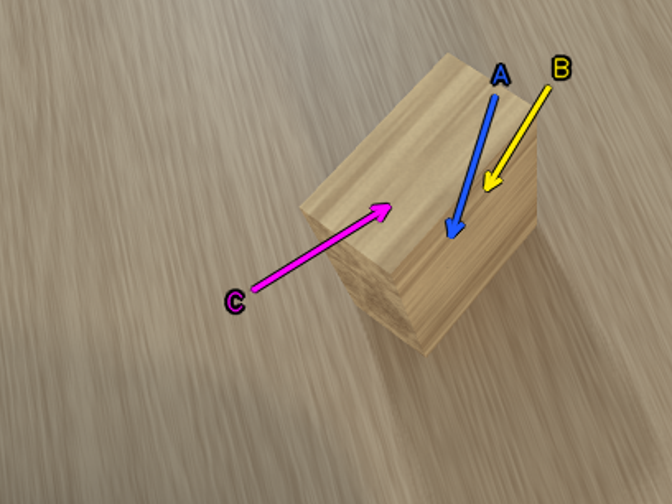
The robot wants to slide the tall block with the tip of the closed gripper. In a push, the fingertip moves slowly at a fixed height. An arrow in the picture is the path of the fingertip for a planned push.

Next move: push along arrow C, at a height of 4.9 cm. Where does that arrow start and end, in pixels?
From (254, 289) to (387, 206)

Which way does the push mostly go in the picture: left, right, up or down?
right

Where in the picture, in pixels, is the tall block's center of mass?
(436, 217)

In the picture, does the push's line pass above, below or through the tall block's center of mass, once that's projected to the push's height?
Through it

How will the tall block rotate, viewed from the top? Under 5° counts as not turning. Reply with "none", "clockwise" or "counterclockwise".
none
